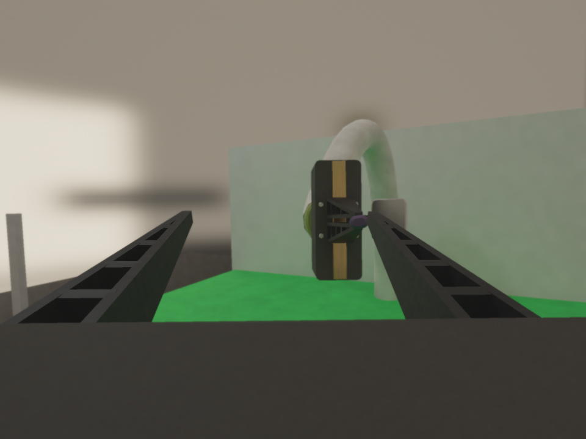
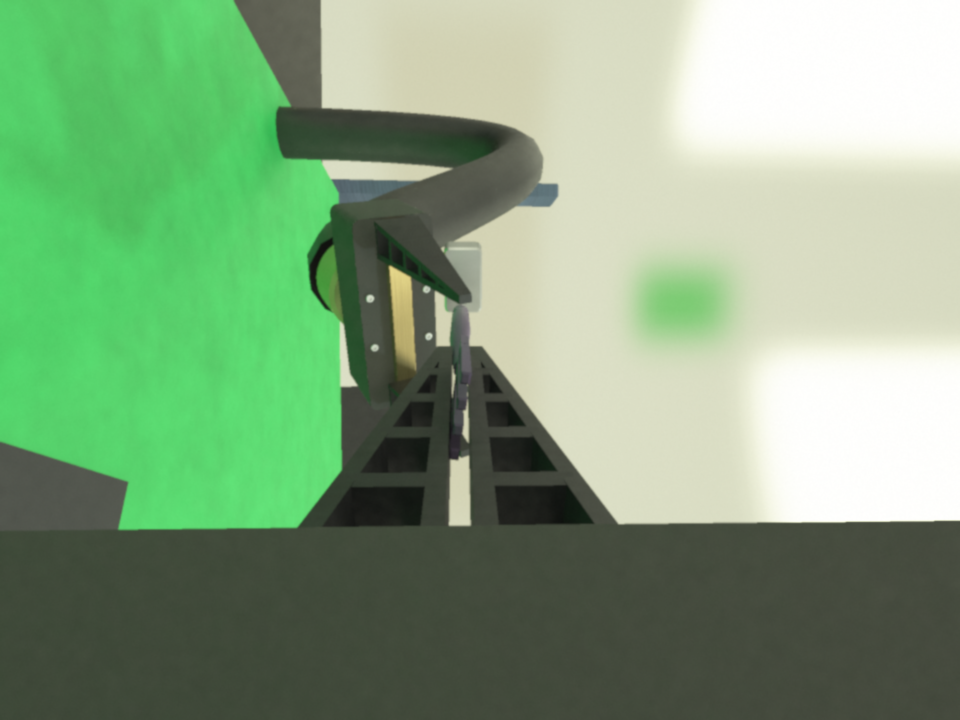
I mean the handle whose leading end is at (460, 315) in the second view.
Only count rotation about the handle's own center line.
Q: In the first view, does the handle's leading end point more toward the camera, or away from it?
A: Toward

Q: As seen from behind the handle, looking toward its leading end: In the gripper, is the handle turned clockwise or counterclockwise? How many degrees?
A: 7.9 degrees clockwise
